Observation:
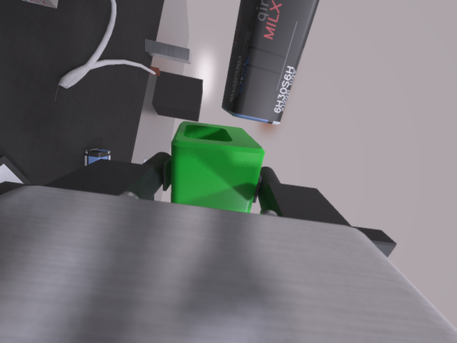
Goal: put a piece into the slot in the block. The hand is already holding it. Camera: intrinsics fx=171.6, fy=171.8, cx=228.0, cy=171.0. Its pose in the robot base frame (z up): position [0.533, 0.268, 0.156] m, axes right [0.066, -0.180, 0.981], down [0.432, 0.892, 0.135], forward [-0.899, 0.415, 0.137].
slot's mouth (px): (207, 132)
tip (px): (247, 115)
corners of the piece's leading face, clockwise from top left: (221, 108), (257, 115), (280, 125), (233, 116)
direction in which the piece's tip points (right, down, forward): [-0.20, 0.89, 0.41]
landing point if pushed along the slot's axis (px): (242, 141)
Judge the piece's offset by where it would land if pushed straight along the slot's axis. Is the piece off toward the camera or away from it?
toward
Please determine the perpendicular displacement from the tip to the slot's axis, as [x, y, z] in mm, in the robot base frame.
[-9.4, 0.6, -16.8]
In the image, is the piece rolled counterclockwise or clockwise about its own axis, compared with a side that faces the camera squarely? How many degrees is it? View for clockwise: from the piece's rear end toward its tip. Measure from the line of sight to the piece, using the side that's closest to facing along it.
counterclockwise, 19.6°
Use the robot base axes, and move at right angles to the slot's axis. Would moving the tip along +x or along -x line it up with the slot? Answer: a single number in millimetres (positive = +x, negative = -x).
-9.4
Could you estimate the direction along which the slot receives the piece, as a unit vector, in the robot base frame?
[0.00, 1.00, 0.03]
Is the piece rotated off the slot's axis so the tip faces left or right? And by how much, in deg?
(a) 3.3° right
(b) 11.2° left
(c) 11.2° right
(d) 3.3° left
d
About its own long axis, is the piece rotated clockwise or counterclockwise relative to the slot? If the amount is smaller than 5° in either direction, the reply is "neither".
neither
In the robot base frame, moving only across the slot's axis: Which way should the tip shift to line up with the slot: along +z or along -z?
-z
